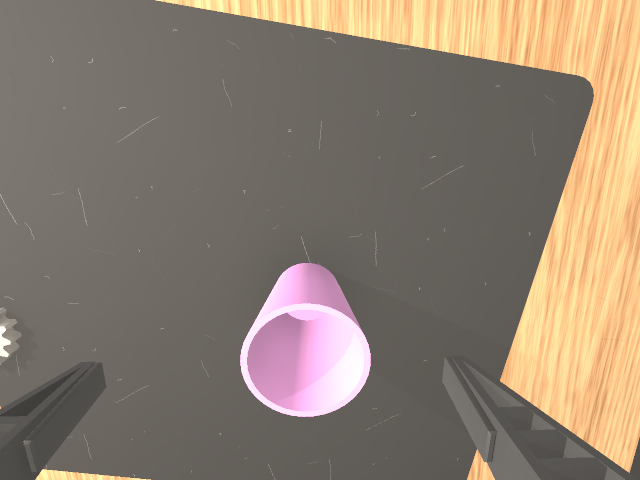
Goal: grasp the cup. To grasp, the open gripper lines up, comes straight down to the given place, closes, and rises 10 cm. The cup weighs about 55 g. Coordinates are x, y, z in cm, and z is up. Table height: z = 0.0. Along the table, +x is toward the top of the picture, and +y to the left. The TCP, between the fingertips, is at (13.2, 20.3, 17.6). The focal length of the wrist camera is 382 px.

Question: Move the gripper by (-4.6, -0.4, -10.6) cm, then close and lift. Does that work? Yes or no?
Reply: Yes

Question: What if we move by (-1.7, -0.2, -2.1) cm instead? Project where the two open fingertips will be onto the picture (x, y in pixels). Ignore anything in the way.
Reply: (152, 377) and (424, 373)
